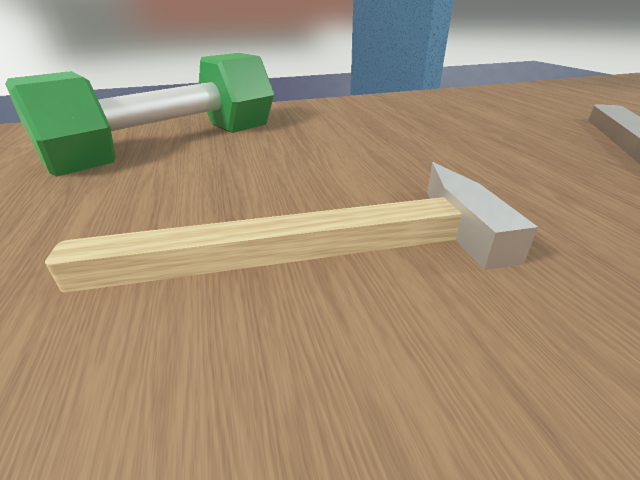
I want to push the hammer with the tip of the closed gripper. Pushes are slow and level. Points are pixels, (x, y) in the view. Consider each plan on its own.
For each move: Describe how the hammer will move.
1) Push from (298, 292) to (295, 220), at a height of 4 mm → It slides, and turns clockwise by about 25° (seen from above).
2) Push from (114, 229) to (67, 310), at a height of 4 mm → It slides, and turns counterclockwise by about 15° (seen from above).
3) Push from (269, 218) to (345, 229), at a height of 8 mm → It slides, and turns counterclockwise by about 15° (seen from above).
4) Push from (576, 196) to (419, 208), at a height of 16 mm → It slides along with almost no turn.
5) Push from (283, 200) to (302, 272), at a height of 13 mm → It slides, and turns counterclockwise by about 30° (seen from above).
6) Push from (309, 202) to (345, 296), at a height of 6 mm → It slides, and turns counterclockwise by about 40° (seen from above).
